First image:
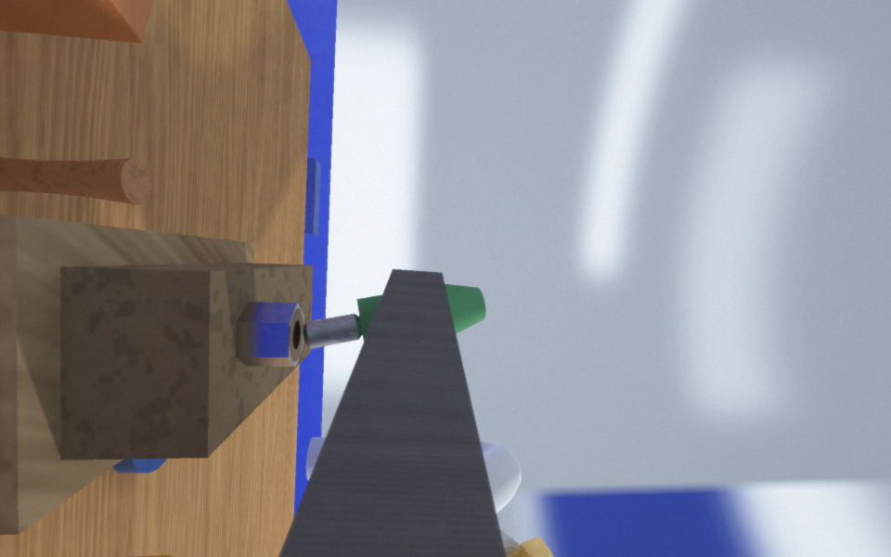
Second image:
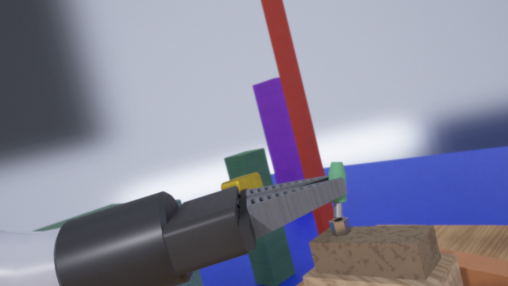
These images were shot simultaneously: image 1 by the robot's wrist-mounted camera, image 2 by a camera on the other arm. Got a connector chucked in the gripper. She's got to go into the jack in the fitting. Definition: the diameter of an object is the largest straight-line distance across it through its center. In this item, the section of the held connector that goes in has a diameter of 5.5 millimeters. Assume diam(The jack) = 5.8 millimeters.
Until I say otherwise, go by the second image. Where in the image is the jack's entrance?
x=338, y=219
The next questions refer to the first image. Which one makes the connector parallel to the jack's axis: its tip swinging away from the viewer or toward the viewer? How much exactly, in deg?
away, 5.1 degrees
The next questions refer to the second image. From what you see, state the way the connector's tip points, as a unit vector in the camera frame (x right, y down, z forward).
[0.03, 1.00, -0.01]
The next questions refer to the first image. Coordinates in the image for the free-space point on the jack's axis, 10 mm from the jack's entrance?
x=348, y=335
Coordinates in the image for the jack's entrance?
x=296, y=334
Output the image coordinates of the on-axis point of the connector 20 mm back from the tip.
x=404, y=317
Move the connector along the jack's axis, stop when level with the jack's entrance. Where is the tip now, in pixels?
x=297, y=335
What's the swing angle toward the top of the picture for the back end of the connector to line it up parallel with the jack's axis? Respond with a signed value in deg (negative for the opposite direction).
-12.0
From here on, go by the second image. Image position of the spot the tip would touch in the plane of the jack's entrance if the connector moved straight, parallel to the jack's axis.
x=338, y=220
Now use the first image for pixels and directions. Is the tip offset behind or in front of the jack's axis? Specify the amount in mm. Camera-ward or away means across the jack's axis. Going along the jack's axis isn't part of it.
behind, 1 mm
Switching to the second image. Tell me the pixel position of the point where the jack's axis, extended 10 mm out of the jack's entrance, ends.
x=334, y=205
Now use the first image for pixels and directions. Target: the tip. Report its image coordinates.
x=305, y=336
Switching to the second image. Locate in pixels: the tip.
x=338, y=217
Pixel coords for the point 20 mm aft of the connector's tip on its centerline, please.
x=337, y=187
